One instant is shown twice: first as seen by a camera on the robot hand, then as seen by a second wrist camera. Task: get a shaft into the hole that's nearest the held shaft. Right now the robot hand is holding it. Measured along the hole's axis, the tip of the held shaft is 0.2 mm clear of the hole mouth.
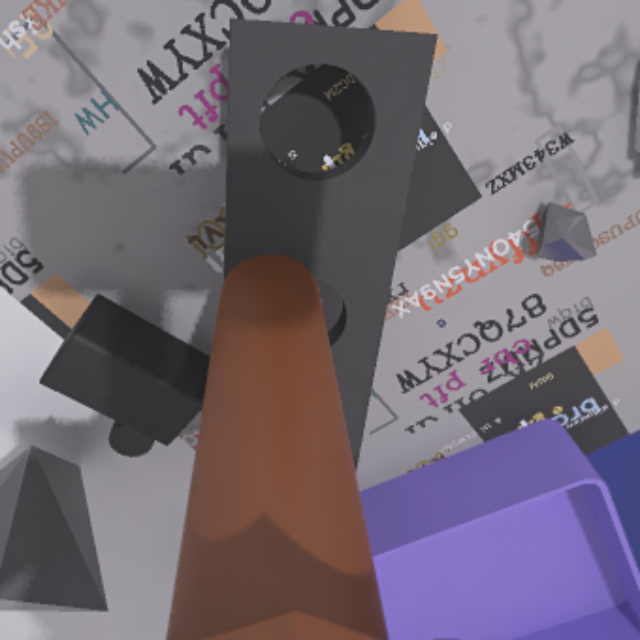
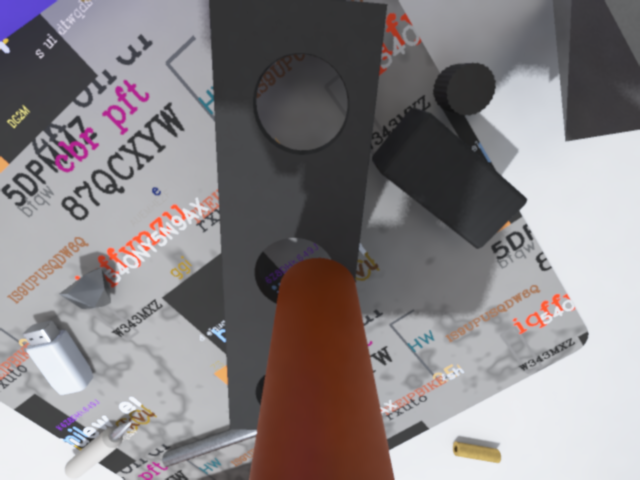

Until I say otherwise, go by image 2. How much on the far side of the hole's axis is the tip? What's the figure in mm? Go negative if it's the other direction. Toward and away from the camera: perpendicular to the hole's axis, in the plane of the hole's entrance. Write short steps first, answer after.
Image 2: tip at [317, 292], hole at [294, 274]
Image 1: tip at [270, 298], hole at [298, 319]
Let g be the gap along the axis, d the offset away from image 2's camera, and s the offset to the right in image 2
s ≈ 9.0 mm
In image 2 it looks 6.0 mm out along the axis: 0.5 g + 0.87 d - 0.06 s = 6.0
In image 1 it looks -7.1 mm out along the axis: 0.57 g - 0.81 d - 0.13 s = -7.1
Solving: g = 0.2 mm, d = 7.4 mm
Answer: 7.4

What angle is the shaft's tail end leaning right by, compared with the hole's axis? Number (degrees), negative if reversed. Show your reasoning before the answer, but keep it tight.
Tip at [317, 292]
50 mm back along its center line: [320, 395]
If it were straight, that would be at [320, 395]
The difference has a component of 0.0 px left
At about 3.82 px/mm, that's 0.0 / 3.82 = 0.0 mm
Its tail end leans asin(0.0 / 50) = 0° that way
Answer: 0

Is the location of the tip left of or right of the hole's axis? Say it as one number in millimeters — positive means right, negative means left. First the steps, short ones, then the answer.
Tip at [317, 292], hole at [294, 274]
Gap along the axis ≈ 0.2 mm
Pushed straight in, it lands at [317, 291]
Its miss has a component of 23.7 px right
Scale that way ≈ 2.63 px/mm
Offset = 23.7 / 2.63 = 9.0 mm
Answer: 9.0
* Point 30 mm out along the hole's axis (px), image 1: [306, 389]
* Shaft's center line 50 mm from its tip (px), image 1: [272, 430]
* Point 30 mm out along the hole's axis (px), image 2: [290, 323]
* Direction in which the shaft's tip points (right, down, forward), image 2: [-0.04, -0.40, 0.92]
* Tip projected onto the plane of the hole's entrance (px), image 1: [270, 298]

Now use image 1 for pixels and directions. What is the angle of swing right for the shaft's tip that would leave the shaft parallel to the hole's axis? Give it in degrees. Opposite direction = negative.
0

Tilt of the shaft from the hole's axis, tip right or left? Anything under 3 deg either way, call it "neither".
neither
